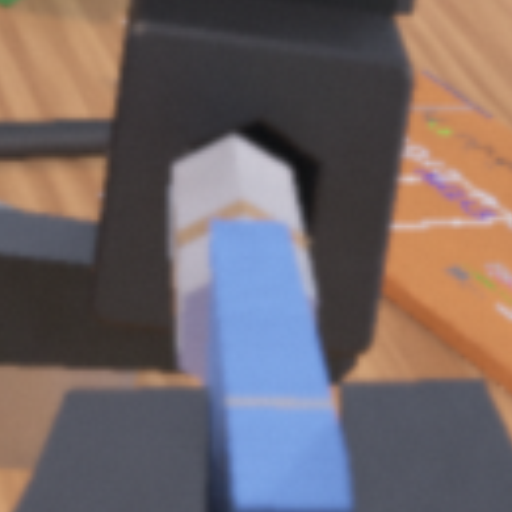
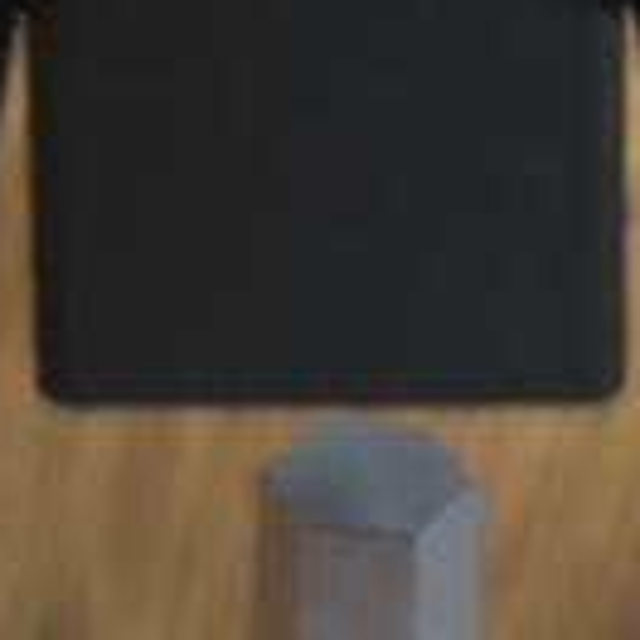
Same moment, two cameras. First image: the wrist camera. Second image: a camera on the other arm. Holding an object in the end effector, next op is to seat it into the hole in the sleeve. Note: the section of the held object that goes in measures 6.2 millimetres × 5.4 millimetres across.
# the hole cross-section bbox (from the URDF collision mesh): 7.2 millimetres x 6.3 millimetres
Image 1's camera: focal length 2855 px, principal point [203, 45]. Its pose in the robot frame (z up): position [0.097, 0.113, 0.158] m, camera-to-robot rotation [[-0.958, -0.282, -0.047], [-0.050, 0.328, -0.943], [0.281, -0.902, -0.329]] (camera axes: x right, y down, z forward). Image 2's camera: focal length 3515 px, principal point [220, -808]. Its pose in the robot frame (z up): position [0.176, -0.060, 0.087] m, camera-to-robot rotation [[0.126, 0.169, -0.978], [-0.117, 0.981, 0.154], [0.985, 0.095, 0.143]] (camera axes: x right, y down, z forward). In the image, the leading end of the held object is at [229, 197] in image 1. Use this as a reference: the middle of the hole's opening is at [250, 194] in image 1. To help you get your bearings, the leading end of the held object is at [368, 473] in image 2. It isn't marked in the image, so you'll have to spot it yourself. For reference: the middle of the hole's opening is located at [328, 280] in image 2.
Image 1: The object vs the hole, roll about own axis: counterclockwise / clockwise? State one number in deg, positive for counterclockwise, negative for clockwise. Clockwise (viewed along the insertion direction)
6
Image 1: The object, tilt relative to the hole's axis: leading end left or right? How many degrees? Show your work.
Leading end at [229, 197]
30 mm back along its center line: [262, 444]
If it were straight, that would be at [237, 406]
The difference has a component of 25.3 px right
At about 27.34 px/mm, that's 25.3 / 27.34 = 0.9 mm
Its tail end leans asin(0.9 / 30) = 2° that way, so its leading end points left
So: Left, 2 deg
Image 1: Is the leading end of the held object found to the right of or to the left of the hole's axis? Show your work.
Leading end at [229, 197], hole at [250, 194]
Gap along the axis ≈ 5.1 mm
Pushed straight in, it lands at [228, 170]
Its miss has a component of 22.1 px left
Scale that way ≈ 20.58 px/mm
Offset = 22.1 / 20.58 = 1.1 mm
So: Left
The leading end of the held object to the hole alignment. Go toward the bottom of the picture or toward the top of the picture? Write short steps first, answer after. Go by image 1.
Leading end at [229, 197], hole at [250, 194]
Gap along the axis ≈ 5.1 mm
Pushed straight in, it lands at [228, 170]
Its miss has a component of 23.5 px toward the top of the picture
Scale that way ≈ 19.96 px/mm
Offset = 23.5 / 19.96 = 1.2 mm
So: Down
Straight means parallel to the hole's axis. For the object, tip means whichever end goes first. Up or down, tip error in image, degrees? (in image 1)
Up 3°
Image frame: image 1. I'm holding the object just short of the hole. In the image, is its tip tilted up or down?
Up
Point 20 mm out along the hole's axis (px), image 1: [258, 315]
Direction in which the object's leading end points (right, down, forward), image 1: [-0.03, -0.25, 0.97]
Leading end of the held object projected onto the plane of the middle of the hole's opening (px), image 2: [366, 302]
